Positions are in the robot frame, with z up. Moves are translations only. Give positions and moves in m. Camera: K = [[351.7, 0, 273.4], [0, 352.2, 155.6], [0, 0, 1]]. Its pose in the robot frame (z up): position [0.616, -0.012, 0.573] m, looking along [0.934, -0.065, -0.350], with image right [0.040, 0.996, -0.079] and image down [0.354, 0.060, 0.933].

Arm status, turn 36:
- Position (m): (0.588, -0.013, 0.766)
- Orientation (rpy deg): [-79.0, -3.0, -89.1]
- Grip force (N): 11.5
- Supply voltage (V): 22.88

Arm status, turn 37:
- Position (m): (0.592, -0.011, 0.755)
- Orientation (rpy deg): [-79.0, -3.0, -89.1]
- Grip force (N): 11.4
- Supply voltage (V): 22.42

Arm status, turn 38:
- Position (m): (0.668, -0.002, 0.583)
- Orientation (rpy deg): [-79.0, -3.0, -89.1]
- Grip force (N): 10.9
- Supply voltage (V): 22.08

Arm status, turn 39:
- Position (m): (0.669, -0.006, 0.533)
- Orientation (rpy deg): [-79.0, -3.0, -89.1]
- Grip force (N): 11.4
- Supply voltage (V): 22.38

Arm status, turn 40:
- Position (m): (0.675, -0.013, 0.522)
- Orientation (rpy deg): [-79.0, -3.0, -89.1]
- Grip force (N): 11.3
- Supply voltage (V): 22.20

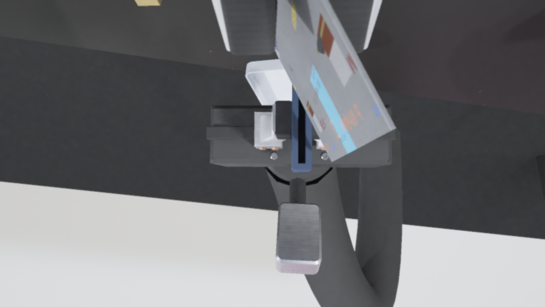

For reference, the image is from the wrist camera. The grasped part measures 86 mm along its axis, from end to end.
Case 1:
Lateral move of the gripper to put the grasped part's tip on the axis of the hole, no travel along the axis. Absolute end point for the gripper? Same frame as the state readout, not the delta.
(0.674, -0.013, 0.518)
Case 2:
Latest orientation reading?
[-79.0, -3.0, -89.1]
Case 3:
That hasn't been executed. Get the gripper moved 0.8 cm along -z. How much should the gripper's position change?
(0.000, 0.000, -0.008)
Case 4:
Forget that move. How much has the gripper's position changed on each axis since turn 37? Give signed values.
(0.083, -0.002, -0.233)
